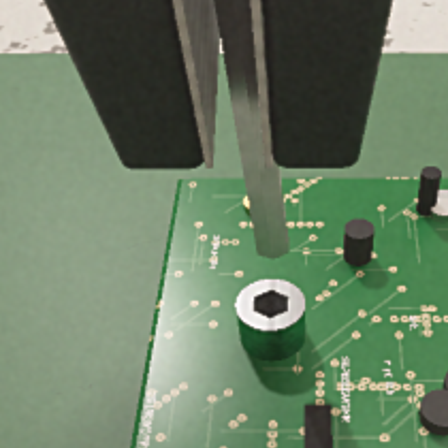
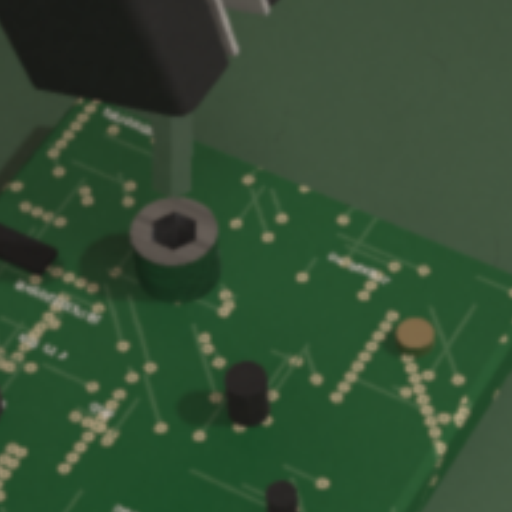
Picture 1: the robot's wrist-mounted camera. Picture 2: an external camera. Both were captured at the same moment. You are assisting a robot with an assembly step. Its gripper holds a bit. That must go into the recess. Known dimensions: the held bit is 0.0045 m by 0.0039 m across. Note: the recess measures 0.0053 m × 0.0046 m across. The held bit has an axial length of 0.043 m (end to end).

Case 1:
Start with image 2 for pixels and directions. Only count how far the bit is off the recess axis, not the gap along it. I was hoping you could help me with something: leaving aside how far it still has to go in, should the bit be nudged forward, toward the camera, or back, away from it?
back
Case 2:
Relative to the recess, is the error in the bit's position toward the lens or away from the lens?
Toward the lens
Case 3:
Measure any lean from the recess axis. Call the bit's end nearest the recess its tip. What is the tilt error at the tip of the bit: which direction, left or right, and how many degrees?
Left, 5°
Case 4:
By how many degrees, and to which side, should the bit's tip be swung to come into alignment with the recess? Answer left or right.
5 degrees, right
